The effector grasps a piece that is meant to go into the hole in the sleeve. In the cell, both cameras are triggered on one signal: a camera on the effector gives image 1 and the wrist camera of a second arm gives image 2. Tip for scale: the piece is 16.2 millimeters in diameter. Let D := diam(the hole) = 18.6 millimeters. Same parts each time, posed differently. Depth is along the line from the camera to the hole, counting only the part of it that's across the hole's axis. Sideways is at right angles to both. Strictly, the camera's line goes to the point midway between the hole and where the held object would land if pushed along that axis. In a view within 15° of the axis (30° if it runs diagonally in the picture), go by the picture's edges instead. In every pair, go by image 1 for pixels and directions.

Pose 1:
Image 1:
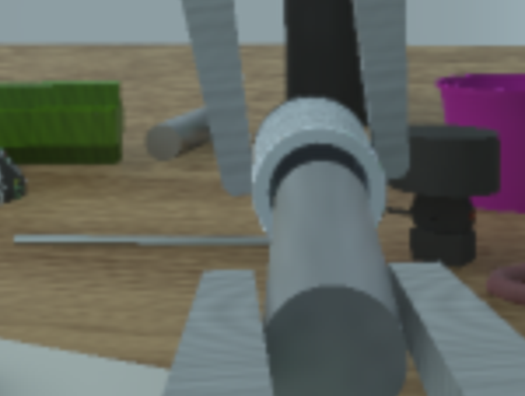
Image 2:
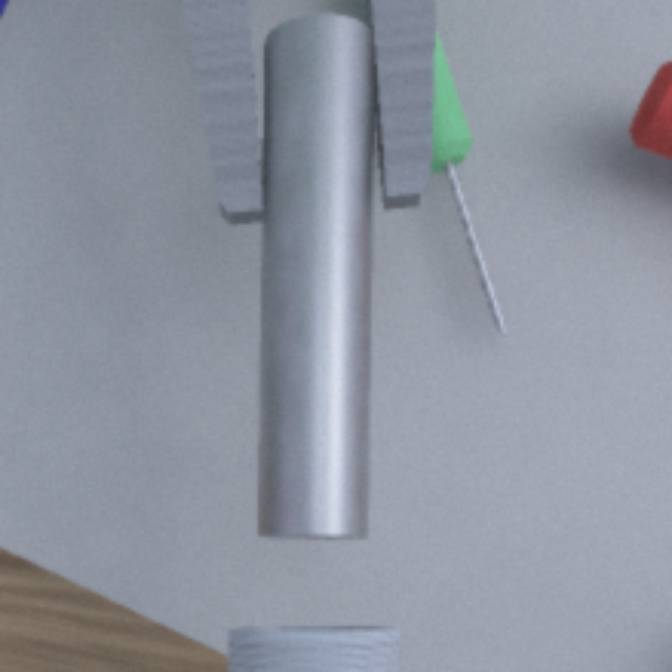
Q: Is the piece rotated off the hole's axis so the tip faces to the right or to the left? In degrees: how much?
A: right, 2°

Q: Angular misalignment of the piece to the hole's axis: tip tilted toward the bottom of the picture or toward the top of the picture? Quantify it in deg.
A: down, 1°
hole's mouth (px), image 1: (319,193)

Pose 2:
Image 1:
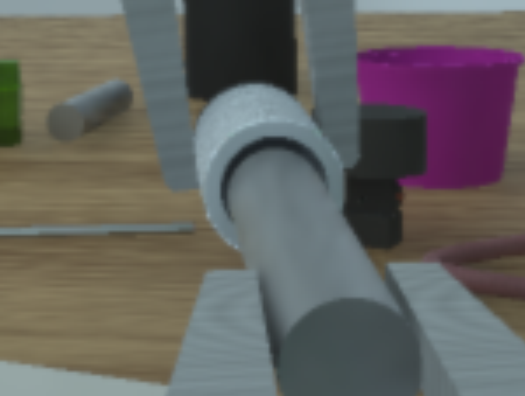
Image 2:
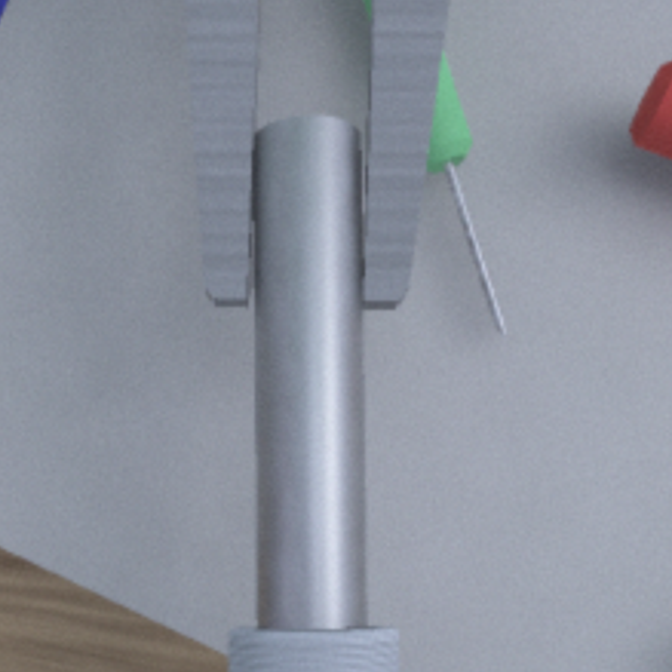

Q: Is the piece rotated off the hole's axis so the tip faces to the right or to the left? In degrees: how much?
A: 0°
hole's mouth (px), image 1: (274,189)

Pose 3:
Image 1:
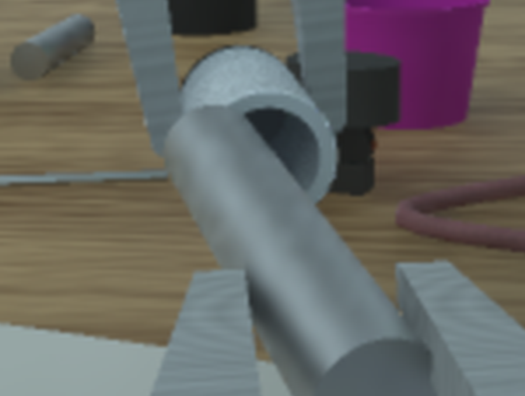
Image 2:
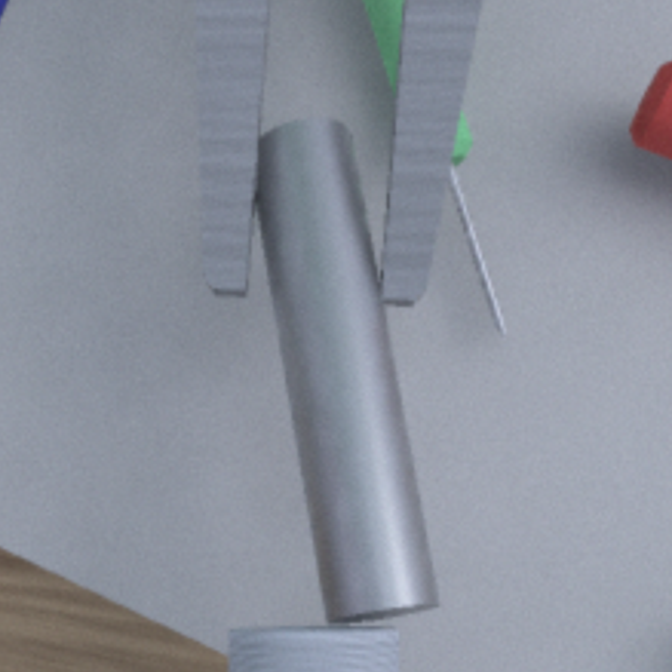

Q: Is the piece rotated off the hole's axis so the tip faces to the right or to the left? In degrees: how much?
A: left, 5°

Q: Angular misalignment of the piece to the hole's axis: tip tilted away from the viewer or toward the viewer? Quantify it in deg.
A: toward, 9°
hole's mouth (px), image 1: (267,159)

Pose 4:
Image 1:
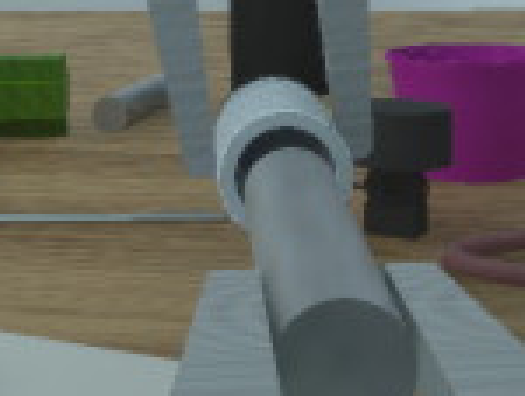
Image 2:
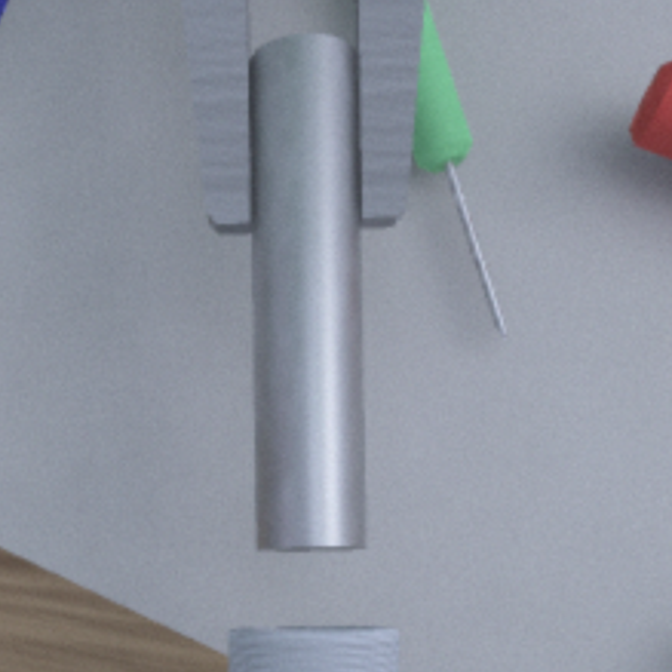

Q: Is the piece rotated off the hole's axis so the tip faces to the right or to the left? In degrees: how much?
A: 0°

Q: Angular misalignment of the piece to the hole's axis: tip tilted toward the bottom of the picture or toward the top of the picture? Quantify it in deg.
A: 0°
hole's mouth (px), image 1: (286,176)

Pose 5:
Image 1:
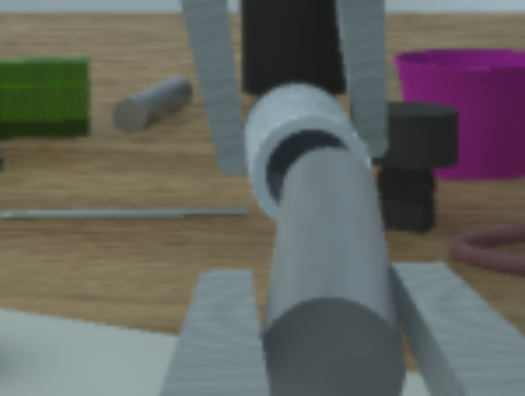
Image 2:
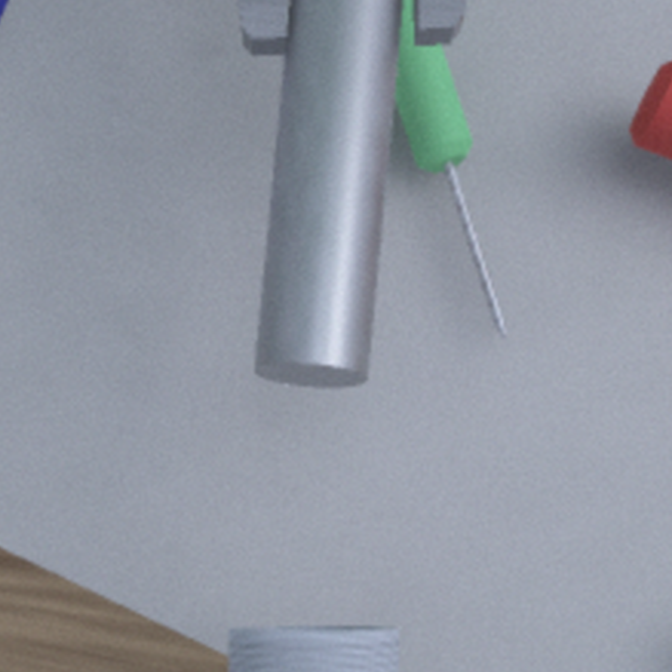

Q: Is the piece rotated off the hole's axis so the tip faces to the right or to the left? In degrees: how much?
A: right, 6°

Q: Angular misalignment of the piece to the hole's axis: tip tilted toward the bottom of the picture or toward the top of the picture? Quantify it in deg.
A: 0°
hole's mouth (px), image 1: (311,174)
